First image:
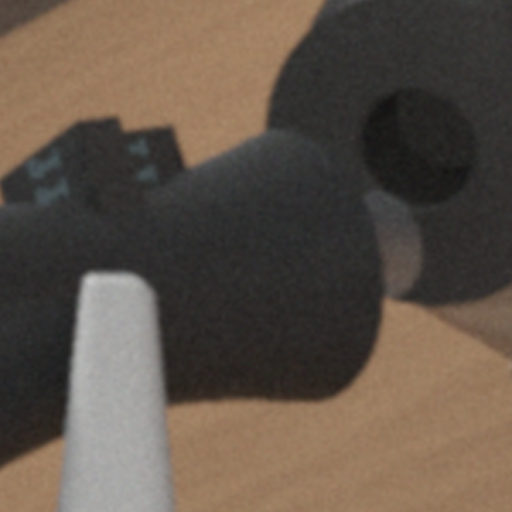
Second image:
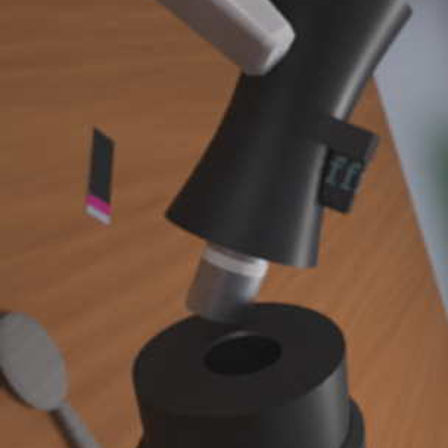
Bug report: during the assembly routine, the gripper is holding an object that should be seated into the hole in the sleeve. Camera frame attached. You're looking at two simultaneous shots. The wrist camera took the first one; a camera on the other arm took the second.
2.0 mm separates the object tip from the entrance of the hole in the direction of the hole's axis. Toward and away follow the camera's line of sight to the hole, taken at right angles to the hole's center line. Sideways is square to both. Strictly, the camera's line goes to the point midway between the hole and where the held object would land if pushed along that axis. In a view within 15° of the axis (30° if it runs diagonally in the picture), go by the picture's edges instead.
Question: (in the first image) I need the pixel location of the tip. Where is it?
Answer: (386, 243)

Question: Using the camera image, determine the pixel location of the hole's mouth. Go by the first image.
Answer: (415, 151)

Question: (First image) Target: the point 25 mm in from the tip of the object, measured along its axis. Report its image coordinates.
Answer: (50, 318)

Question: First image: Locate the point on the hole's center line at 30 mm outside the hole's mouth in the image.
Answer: (239, 348)

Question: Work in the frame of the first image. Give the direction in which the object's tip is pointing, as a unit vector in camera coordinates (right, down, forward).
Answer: [0.73, 0.01, 0.69]

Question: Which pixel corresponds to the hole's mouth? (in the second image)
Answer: (242, 352)

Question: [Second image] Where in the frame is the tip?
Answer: (215, 312)

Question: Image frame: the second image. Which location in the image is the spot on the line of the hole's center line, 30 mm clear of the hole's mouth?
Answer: (202, 41)

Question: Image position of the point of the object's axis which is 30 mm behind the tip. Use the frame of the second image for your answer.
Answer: (318, 36)

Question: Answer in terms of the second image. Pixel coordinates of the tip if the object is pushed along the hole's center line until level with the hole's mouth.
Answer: (217, 329)

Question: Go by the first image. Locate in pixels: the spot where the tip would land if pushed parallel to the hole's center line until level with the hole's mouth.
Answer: (395, 232)

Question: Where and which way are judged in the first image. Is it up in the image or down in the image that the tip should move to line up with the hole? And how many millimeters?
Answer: Up, 5.4 mm

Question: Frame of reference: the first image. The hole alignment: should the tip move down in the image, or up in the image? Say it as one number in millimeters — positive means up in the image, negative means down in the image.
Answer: 5.4

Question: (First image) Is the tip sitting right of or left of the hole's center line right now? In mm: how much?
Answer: Left, 1.3 mm

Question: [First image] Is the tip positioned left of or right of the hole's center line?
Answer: Left

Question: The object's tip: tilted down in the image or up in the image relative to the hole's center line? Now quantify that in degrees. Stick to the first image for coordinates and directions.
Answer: Down, 6°

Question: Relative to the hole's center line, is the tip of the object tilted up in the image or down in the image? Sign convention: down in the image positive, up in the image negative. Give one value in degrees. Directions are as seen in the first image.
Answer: 6

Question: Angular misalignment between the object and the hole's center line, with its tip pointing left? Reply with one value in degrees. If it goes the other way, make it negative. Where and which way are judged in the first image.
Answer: -28

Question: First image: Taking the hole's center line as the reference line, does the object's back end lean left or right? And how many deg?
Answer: Left, 28°
